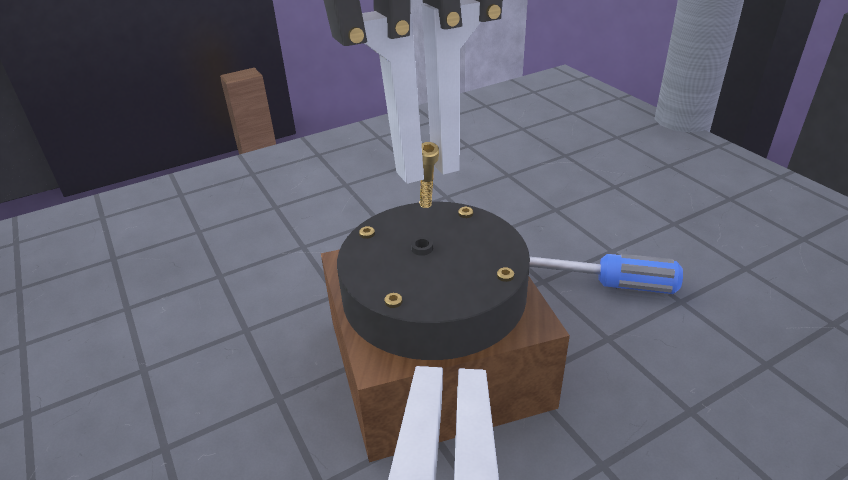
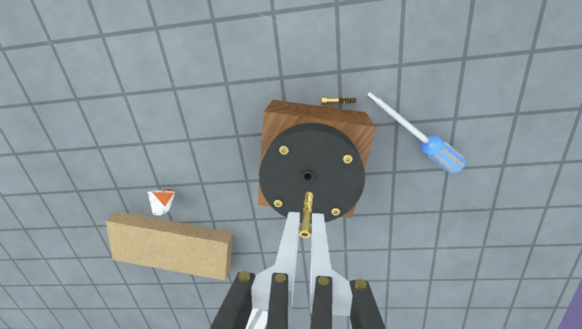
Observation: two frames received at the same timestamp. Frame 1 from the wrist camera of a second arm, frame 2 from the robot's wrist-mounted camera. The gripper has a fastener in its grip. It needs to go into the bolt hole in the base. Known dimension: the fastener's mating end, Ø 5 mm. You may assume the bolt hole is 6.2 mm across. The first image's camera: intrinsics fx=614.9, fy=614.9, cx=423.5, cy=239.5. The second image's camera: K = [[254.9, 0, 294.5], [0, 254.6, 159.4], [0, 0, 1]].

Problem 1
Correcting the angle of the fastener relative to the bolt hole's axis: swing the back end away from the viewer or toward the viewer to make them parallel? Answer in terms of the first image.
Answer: Away
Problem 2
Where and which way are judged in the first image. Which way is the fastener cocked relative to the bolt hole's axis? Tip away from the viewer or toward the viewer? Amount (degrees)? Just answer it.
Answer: Away, 17°
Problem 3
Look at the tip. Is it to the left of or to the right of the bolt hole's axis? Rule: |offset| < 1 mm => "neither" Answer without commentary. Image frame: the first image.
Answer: Right
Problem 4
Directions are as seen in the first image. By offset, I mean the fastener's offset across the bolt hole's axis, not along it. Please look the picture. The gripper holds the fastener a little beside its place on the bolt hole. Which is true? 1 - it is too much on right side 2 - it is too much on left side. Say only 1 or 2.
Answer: 1
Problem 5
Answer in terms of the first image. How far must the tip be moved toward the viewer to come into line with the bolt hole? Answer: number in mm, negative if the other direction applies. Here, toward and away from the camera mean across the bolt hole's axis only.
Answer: -1.3
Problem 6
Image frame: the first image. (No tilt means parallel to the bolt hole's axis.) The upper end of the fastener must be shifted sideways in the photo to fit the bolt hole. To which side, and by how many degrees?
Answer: Left, 3°
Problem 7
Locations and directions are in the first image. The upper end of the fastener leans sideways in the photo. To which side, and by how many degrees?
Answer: Right, 3°
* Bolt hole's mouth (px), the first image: [421, 243]
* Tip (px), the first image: [425, 203]
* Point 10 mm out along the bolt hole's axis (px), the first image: [421, 224]
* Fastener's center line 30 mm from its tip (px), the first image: [428, 151]
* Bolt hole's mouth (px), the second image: [307, 176]
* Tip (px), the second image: [309, 194]
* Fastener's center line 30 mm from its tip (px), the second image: [305, 232]
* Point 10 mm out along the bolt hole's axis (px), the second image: [307, 183]
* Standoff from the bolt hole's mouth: 21.1 mm
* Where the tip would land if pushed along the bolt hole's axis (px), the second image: [309, 179]
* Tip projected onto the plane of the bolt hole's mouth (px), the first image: [427, 244]
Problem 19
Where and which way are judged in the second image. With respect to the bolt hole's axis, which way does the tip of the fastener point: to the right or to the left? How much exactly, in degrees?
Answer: Right, 3°
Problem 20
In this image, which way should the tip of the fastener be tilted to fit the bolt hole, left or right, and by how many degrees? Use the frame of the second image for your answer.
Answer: Left, 3 degrees
